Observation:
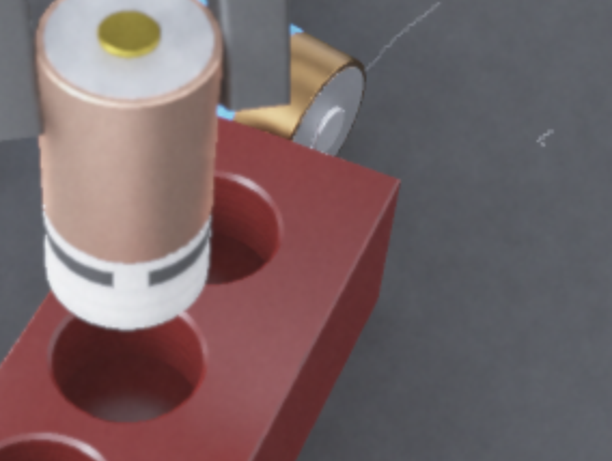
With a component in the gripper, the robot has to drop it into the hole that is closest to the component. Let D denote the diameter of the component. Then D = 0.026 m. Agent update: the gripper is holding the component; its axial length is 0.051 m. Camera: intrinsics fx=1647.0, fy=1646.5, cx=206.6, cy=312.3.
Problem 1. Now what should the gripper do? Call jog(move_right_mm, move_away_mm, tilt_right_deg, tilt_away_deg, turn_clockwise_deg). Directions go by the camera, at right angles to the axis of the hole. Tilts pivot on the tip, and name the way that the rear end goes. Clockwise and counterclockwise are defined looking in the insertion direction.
jog(0.0, 0.2, 0, 0, 0)

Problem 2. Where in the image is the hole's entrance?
[127, 356]

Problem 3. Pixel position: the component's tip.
[127, 265]

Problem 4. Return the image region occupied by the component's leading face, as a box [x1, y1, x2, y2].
[47, 206, 207, 329]

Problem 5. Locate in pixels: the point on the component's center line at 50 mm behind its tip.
[128, 37]

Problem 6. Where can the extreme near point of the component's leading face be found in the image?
[127, 329]

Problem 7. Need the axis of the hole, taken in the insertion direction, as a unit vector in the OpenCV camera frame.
[-0.04, 0.61, 0.79]

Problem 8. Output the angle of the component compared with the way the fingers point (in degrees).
37.1°

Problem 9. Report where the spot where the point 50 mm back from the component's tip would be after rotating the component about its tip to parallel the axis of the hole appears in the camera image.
[126, 37]

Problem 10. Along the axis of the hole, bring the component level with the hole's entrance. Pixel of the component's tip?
[127, 357]

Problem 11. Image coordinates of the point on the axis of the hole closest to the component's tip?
[127, 265]
